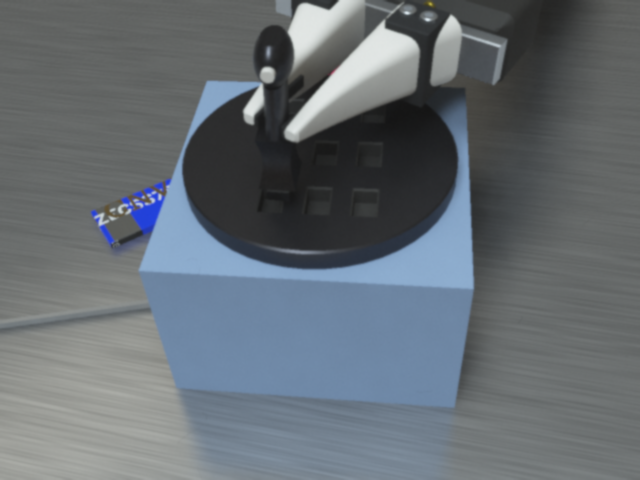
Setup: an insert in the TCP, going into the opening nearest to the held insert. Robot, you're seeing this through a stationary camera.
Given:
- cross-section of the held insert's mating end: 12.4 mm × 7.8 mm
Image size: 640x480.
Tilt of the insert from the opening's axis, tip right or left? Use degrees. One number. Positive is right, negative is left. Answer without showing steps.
-2
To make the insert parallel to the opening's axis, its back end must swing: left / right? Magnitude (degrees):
2° left
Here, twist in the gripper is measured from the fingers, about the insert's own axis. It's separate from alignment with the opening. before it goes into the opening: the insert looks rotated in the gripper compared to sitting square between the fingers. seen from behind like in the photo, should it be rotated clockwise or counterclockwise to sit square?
clockwise
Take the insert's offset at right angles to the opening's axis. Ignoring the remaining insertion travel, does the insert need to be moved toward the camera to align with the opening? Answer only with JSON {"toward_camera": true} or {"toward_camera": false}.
{"toward_camera": true}
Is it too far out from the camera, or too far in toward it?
Too far out from the camera, 1 mm.
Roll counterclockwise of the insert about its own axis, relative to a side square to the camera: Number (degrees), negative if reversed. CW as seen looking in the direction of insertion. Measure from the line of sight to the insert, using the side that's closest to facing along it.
-12
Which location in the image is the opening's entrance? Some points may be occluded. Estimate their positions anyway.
(271, 198)
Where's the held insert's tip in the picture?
(281, 189)
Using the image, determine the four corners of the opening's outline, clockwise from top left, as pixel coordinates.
(262, 185), (285, 186), (280, 211), (256, 210)
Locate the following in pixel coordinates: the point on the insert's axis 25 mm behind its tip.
(278, 133)
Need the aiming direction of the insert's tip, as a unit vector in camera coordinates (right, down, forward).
[0.01, 0.68, 0.73]
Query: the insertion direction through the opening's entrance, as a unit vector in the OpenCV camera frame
[0.04, 0.69, 0.72]
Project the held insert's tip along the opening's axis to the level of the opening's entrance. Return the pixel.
(282, 194)
